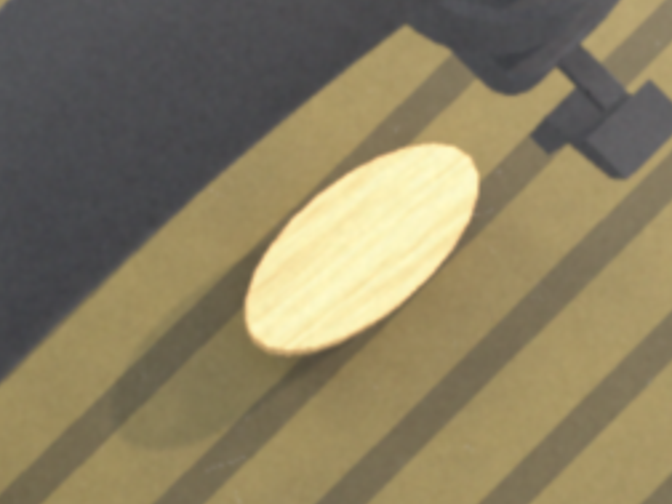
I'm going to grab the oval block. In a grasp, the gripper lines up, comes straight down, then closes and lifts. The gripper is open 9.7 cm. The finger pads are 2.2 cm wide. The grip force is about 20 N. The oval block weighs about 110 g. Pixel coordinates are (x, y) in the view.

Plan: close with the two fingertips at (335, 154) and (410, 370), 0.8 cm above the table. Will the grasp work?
Yes.
